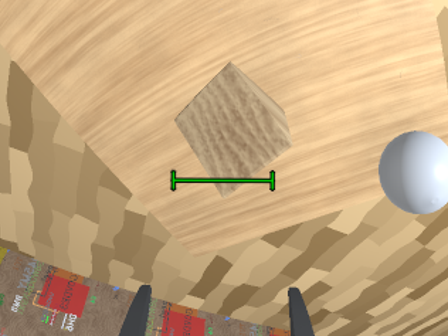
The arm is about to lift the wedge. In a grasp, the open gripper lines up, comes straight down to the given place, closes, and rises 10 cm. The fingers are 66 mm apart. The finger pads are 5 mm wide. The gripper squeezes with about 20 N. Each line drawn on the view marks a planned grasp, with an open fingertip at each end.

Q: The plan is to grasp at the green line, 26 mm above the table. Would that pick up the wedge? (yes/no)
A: no
